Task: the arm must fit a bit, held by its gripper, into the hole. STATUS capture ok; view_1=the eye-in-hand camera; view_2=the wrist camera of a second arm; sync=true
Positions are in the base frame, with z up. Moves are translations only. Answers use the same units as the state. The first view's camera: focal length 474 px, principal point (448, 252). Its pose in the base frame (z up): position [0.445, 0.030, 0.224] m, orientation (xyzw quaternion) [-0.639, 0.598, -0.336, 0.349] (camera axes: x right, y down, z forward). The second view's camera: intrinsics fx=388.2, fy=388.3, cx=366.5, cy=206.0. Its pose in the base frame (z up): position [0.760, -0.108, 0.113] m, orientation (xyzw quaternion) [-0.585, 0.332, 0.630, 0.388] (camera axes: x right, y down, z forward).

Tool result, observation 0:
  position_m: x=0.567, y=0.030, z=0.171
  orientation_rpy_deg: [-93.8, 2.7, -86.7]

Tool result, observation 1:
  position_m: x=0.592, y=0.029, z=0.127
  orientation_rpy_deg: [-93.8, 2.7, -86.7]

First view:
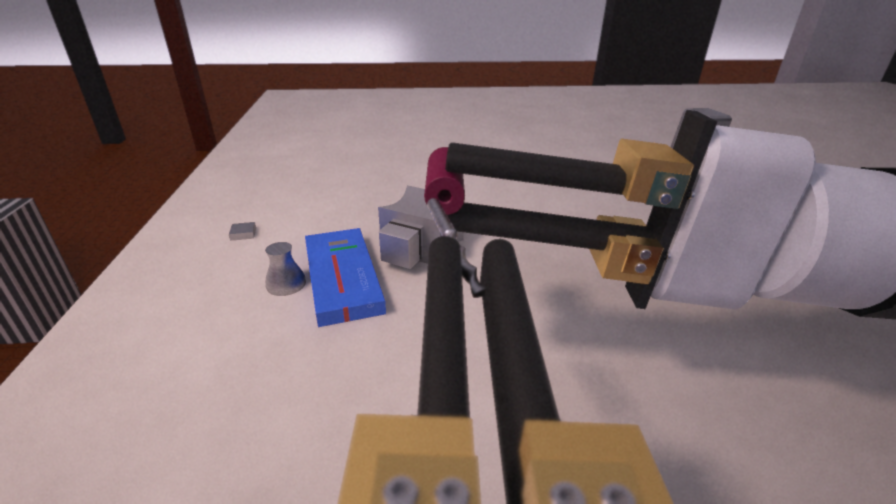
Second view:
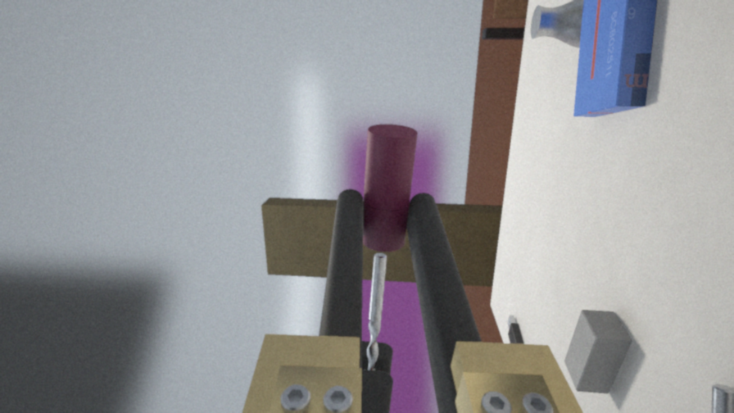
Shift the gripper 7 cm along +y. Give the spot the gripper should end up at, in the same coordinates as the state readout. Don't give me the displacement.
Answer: x=0.592, y=0.099, z=0.127
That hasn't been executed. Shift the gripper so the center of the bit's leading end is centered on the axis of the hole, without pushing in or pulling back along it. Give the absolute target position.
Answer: x=0.592, y=0.024, z=0.126
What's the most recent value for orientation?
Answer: [-93.8, 2.7, -86.7]
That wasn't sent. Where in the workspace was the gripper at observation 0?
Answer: x=0.567, y=0.030, z=0.171
